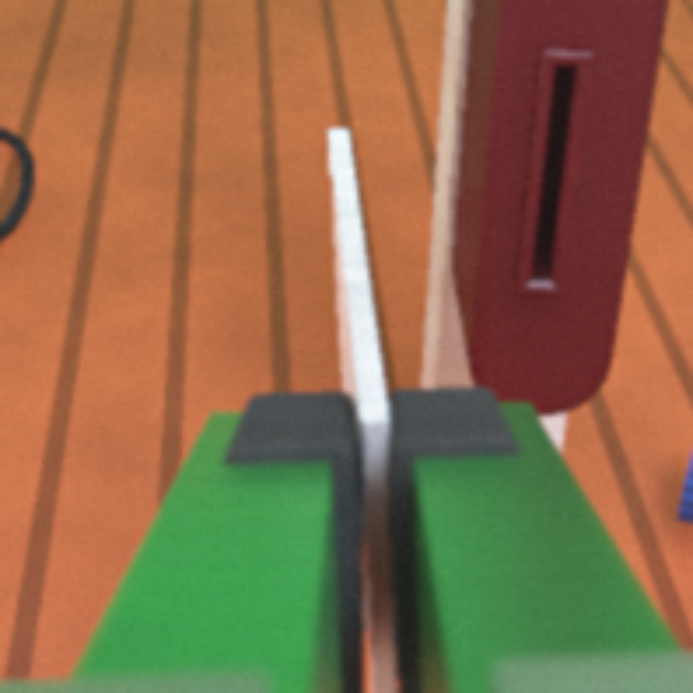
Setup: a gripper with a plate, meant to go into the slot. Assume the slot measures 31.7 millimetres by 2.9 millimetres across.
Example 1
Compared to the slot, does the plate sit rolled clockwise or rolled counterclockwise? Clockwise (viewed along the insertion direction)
Counterclockwise
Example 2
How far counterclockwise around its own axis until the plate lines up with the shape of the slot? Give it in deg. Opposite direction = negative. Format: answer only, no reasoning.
-4
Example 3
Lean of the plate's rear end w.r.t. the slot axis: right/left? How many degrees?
2° right
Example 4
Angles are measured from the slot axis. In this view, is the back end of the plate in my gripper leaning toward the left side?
No
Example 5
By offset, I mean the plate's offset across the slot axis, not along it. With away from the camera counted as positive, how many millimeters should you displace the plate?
5.5 mm
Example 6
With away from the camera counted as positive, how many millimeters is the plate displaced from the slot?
-5.5 mm
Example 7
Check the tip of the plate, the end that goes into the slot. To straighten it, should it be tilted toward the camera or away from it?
Toward the camera
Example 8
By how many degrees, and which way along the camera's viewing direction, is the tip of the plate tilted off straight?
3° away from the camera
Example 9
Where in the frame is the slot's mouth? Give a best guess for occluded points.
(553, 180)
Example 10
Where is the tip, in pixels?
(343, 248)
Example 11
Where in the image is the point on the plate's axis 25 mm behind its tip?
(353, 337)
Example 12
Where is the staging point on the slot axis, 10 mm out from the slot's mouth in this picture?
(563, 212)
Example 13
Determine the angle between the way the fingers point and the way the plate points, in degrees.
19
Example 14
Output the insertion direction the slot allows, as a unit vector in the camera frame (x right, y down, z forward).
[-0.09, -0.60, 0.80]
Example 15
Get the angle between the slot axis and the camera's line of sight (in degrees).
26
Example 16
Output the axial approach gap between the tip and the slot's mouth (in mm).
19.0
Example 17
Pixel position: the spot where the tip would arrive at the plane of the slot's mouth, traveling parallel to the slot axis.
(340, 184)
